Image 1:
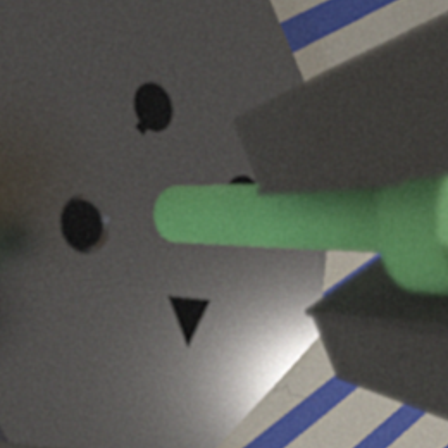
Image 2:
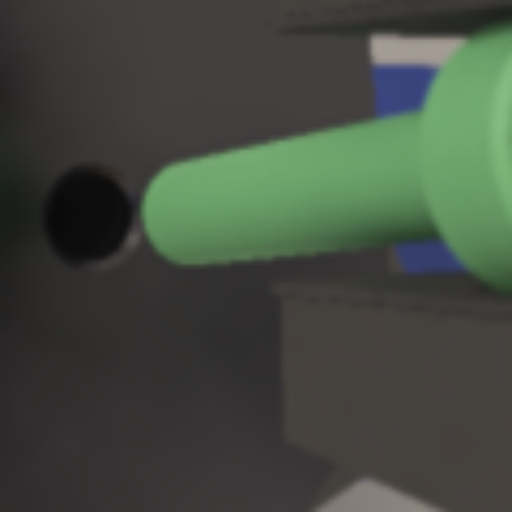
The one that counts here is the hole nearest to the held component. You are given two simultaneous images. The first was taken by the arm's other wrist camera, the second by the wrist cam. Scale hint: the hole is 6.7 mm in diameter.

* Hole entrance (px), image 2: (93, 217)
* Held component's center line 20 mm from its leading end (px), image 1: (299, 216)
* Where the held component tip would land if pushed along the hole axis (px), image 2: (91, 209)
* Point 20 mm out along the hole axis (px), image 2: (203, 224)
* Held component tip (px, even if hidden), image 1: (173, 214)
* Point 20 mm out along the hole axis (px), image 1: (184, 208)
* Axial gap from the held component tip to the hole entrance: 18 mm
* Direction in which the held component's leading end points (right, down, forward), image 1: [-0.66, -0.04, 0.75]
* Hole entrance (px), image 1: (85, 223)
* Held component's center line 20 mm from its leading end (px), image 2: (358, 186)
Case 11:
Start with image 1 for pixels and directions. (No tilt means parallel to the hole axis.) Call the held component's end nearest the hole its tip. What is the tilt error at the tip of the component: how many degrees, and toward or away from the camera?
2° away from the camera
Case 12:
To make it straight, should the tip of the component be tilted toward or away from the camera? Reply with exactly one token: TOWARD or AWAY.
TOWARD
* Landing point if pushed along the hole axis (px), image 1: (88, 227)
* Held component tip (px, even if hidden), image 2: (186, 214)
